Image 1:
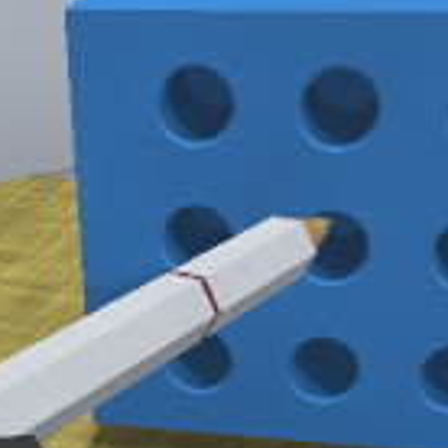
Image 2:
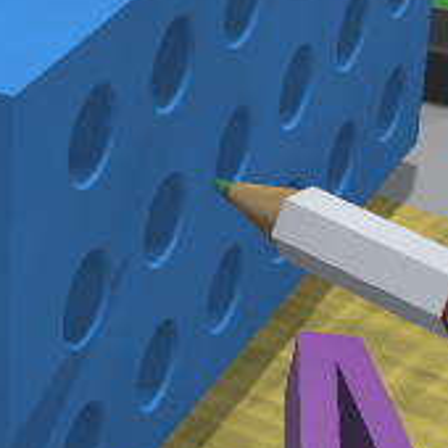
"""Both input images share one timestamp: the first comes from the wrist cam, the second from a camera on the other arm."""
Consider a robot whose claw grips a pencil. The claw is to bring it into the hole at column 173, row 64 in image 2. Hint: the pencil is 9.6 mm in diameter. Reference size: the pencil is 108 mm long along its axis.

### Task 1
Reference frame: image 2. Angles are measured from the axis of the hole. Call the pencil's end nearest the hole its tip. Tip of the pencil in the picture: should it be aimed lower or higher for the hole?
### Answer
lower

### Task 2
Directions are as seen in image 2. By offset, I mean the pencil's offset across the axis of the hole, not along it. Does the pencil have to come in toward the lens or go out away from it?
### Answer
in

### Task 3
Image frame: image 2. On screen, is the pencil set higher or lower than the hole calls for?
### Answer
lower

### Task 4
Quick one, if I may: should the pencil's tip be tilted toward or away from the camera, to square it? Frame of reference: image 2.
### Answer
Toward

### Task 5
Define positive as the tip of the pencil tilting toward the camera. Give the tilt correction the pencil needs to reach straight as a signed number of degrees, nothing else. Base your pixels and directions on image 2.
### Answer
20

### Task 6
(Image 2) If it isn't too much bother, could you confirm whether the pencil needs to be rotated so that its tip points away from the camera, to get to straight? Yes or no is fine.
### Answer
No
